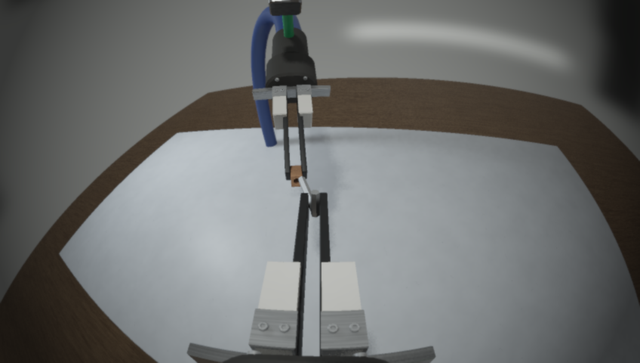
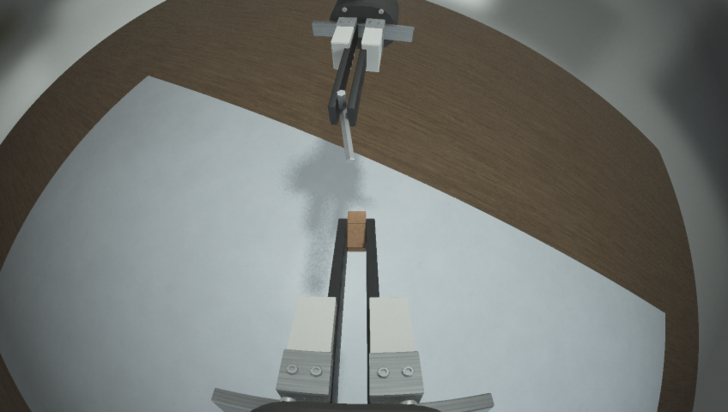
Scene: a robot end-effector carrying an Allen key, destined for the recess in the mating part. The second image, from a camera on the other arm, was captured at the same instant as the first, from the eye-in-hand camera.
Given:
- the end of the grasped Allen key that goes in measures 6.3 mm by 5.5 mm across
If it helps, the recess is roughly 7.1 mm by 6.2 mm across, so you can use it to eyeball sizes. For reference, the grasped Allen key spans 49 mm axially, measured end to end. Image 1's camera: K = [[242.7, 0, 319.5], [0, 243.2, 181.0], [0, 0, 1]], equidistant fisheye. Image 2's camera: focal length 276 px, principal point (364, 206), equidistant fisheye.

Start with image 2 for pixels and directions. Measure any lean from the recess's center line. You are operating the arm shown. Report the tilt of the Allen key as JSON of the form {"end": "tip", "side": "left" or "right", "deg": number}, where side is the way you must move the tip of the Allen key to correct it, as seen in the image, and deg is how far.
{"end": "tip", "side": "left", "deg": 8.5}
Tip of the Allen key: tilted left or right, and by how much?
Right by 8.5°
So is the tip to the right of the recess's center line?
No
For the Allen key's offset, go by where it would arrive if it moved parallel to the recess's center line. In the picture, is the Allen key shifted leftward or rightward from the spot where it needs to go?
It's shifted leftward.
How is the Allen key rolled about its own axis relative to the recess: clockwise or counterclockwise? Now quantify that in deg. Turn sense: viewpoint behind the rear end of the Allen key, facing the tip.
Hard to tell from this view: probably between 29.0° clockwise and 14.0° counterclockwise. A closer look or another angle would help.
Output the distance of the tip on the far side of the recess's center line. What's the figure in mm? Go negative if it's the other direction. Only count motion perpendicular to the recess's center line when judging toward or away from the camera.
-19
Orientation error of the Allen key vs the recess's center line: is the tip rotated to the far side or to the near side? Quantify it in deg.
1.2° to the near side
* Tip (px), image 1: (301, 179)
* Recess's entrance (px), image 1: (296, 181)
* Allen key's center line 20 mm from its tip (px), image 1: (306, 191)
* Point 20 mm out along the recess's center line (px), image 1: (297, 192)
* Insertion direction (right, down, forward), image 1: [-0.12, -0.50, 0.86]
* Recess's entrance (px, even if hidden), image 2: (356, 214)
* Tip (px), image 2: (350, 161)
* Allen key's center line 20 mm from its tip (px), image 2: (346, 136)
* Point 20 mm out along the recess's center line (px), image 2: (357, 186)
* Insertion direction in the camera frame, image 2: [0.00, 0.93, -0.37]
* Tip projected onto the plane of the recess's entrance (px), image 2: (349, 203)
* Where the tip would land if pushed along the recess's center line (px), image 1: (299, 164)
